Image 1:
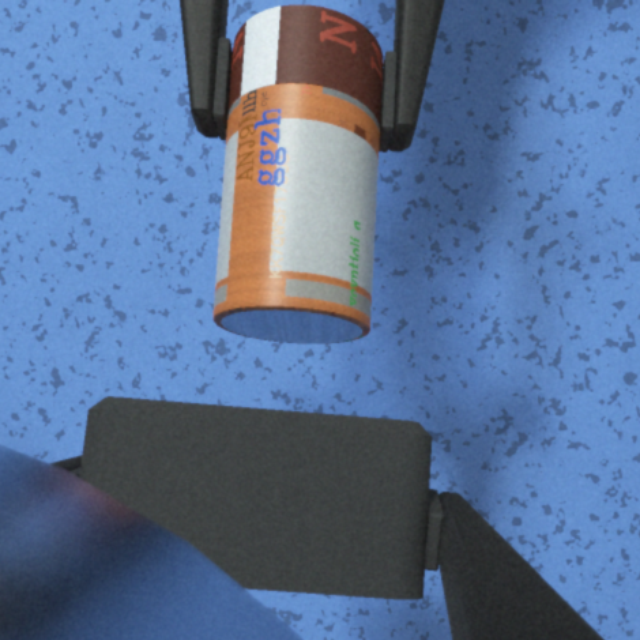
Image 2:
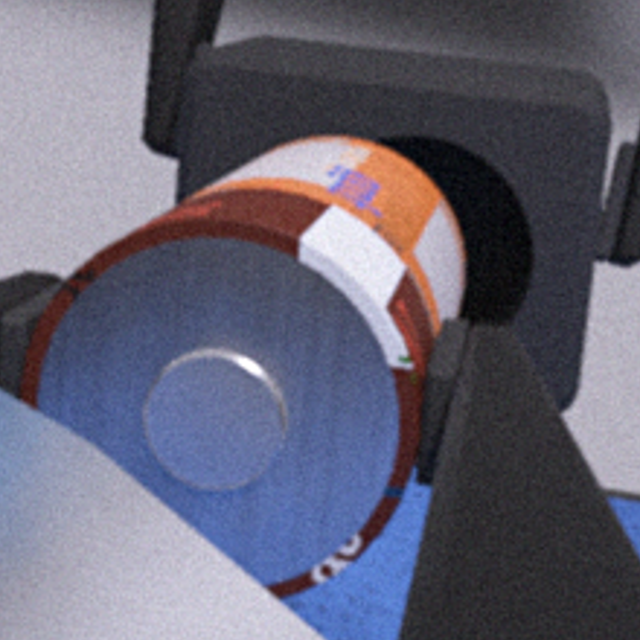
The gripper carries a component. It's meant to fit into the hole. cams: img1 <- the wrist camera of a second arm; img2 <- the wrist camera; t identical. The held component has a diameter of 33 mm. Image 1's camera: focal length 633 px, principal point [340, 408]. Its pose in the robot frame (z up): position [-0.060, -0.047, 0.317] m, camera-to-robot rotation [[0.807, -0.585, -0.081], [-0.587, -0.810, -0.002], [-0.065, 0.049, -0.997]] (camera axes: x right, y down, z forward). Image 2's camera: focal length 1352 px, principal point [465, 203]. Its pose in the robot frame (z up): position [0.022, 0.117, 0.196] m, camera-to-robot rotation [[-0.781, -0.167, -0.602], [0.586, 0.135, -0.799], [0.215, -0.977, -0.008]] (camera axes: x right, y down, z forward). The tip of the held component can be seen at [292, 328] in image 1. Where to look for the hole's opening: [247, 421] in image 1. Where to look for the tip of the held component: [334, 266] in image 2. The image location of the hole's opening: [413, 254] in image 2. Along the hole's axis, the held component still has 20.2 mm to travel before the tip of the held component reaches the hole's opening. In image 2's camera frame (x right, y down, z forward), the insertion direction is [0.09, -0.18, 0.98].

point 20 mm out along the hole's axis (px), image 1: [256, 328]
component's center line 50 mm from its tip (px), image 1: [305, 105]
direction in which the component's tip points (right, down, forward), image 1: [-0.05, 0.99, -0.10]
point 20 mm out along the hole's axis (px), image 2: [394, 289]
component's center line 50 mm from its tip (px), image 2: [246, 379]
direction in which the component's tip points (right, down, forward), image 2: [0.06, -0.15, 0.99]
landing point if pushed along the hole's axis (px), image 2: [360, 234]
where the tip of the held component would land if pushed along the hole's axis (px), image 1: [283, 423]
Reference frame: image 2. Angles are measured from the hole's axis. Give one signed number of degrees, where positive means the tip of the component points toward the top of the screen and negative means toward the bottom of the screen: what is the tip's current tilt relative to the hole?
-1.7
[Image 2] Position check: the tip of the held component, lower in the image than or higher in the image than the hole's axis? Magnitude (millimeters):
higher, 2.8 mm
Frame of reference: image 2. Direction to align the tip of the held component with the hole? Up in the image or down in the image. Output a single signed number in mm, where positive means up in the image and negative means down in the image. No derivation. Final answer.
-2.8
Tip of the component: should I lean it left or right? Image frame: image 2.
Right.
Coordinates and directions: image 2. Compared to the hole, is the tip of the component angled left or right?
Left.
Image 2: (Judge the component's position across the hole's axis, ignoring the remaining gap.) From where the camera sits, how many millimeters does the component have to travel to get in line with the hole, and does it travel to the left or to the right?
7.5 mm, to the right
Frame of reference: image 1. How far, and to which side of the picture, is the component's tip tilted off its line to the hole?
1.5° to the right
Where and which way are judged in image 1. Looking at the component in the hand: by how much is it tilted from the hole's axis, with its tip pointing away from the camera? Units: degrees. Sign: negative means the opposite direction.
1.7
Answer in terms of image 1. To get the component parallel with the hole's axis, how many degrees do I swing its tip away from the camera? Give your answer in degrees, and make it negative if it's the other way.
-1.7
